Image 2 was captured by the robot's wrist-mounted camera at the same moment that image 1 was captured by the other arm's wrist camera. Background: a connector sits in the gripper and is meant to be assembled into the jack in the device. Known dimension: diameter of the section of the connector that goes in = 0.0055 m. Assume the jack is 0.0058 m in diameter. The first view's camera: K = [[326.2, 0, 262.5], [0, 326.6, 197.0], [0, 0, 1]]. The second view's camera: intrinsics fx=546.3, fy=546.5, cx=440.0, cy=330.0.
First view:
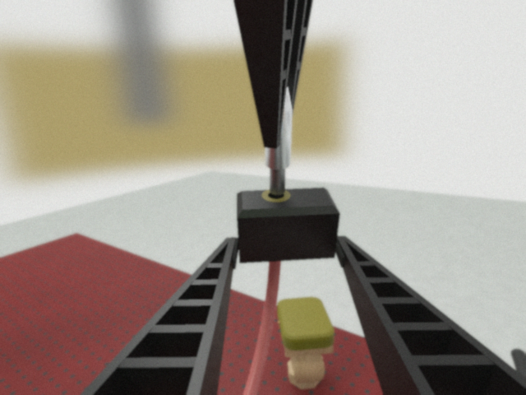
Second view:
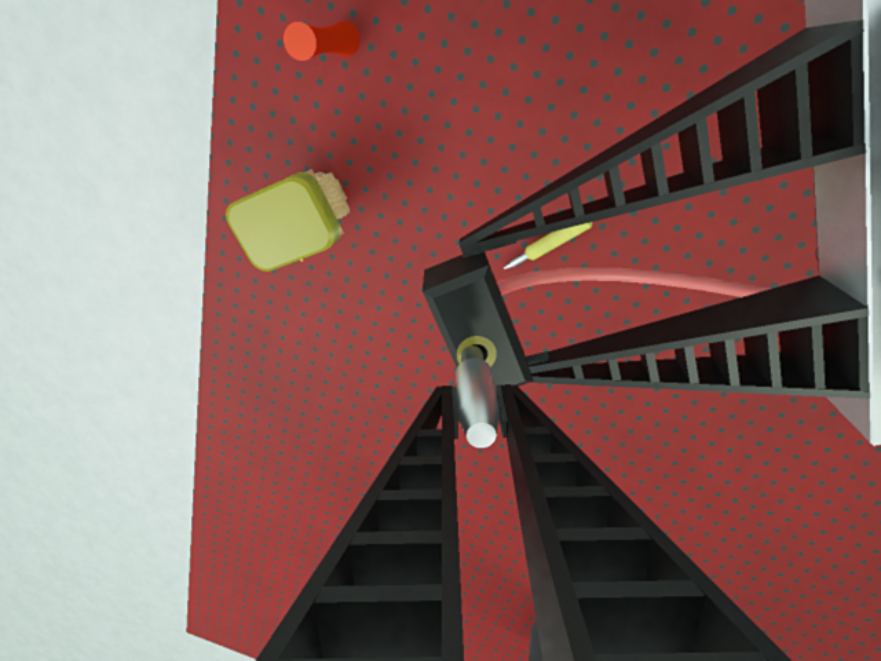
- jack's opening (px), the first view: (276, 195)
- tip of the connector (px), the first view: (277, 193)
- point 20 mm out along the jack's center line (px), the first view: (276, 140)
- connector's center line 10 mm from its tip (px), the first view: (277, 167)
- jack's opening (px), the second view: (476, 354)
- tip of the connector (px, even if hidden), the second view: (471, 354)
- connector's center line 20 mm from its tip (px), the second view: (476, 393)
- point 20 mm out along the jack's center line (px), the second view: (482, 393)
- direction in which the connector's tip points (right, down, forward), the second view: [0.00, -0.39, 0.92]
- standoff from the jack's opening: 0 mm
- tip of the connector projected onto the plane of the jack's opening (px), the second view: (471, 354)
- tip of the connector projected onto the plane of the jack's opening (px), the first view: (277, 193)
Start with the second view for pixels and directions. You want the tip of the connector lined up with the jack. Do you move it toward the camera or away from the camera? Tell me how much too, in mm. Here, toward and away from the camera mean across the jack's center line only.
0 mm
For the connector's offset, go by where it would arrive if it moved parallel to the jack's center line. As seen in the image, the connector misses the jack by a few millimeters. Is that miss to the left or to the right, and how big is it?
To the left, 1 mm
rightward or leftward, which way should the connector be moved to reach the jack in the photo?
rightward
